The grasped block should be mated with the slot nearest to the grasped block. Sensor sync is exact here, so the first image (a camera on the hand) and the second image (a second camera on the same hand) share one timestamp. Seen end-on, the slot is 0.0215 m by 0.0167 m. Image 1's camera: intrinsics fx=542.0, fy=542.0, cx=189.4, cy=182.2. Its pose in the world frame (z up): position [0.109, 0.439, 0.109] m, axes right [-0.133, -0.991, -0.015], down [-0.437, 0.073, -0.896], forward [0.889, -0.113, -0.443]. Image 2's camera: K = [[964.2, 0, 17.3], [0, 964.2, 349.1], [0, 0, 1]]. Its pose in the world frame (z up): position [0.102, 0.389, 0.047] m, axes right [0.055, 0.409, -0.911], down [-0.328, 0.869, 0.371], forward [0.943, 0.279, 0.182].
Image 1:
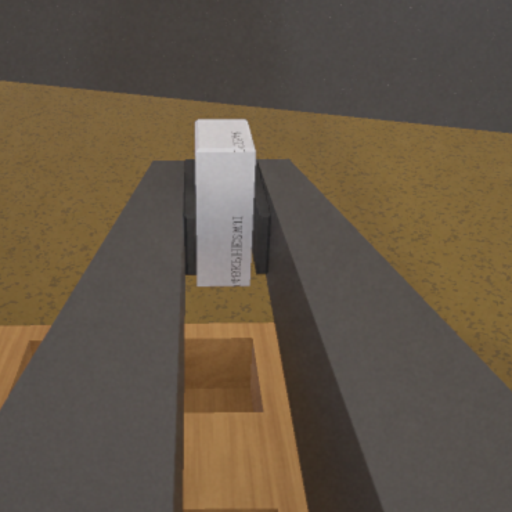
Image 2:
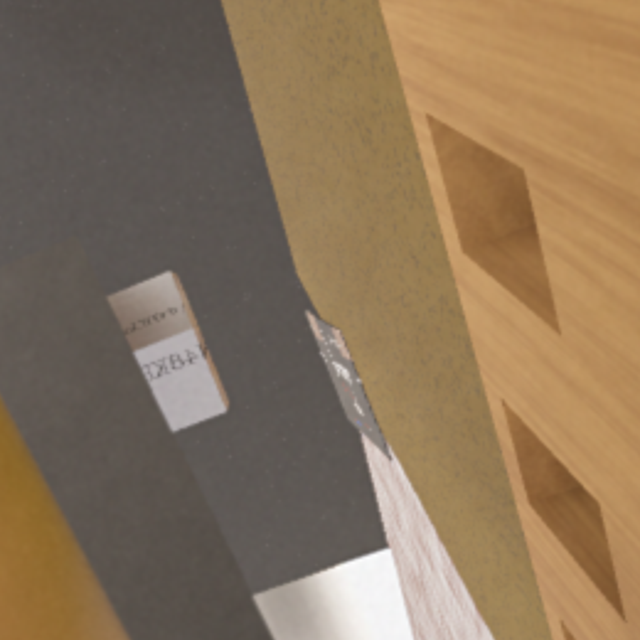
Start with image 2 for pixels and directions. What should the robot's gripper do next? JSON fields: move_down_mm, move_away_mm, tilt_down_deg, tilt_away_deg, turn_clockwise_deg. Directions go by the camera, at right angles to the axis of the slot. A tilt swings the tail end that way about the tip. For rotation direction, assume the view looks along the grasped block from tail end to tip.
{"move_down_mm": -0.6, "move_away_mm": 1.1, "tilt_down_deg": 0, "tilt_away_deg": 0, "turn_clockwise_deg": 0}
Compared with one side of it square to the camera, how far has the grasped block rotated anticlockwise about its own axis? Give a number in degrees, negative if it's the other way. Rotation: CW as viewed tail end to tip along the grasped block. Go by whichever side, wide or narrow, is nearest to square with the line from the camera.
-27
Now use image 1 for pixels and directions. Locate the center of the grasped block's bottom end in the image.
(221,265)
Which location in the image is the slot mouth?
(219,372)
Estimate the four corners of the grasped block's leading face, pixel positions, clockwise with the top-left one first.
(199,246), (240,246), (246,286), (200,286)
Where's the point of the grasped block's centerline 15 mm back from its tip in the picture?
(222,197)
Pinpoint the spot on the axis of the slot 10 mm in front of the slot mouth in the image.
(220,337)
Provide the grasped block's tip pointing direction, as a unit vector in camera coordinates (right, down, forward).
[0.01, 0.90, 0.44]
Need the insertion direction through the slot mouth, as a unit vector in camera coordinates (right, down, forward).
[0.02, 0.90, 0.44]
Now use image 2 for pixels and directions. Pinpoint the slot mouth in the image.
(488,216)
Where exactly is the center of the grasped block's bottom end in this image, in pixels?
(202,336)
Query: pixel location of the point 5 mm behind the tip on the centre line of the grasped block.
(155,354)
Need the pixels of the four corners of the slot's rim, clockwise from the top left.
(424,111), (523,169), (561,336), (462,252)
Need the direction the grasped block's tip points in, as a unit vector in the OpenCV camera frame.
[0.91, -0.37, -0.18]
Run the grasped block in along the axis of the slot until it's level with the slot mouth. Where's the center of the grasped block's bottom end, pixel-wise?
(494,220)
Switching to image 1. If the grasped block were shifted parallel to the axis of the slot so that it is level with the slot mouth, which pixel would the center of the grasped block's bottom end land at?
(220,376)
